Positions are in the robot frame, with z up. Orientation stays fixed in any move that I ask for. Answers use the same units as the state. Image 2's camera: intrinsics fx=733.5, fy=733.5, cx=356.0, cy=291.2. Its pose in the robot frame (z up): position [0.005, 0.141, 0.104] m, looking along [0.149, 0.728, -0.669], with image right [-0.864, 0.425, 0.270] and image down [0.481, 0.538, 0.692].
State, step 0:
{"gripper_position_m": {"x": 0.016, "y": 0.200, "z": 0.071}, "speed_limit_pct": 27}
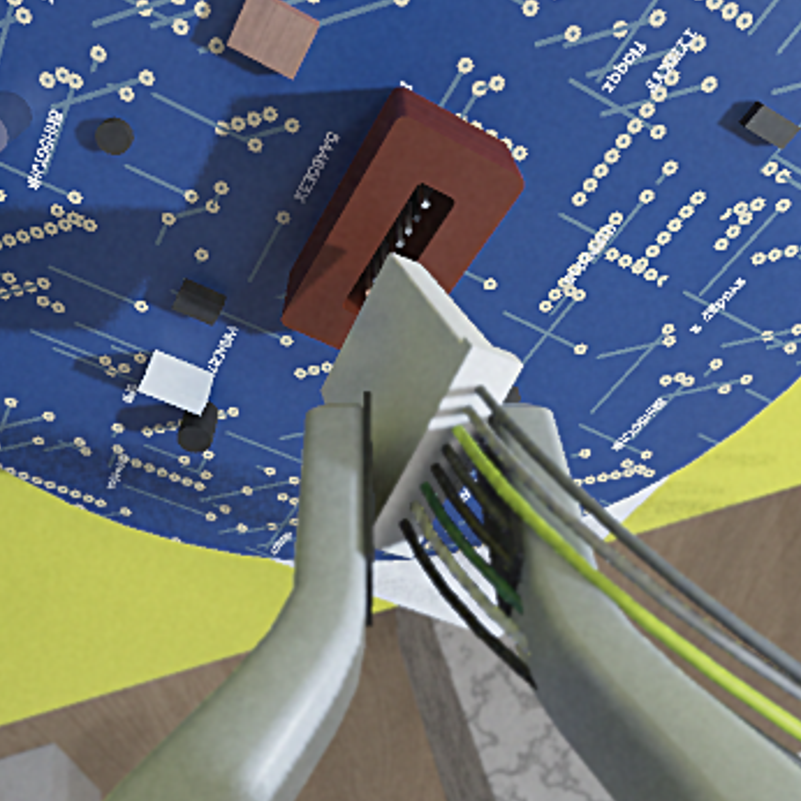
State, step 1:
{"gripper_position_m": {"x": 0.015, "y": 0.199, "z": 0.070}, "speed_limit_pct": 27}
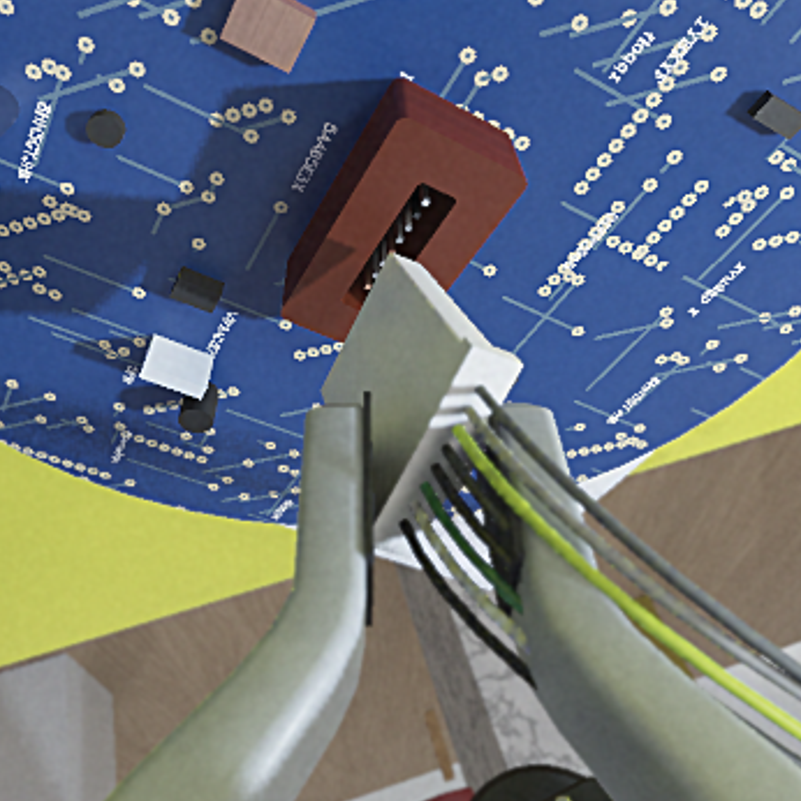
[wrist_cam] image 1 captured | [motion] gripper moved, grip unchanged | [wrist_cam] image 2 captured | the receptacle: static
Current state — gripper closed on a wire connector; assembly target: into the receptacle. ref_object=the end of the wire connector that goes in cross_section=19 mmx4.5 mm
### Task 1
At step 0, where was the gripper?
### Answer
{"x": 0.016, "y": 0.200, "z": 0.071}
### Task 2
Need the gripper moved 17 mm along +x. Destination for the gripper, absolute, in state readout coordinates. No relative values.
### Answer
{"x": 0.032, "y": 0.199, "z": 0.070}
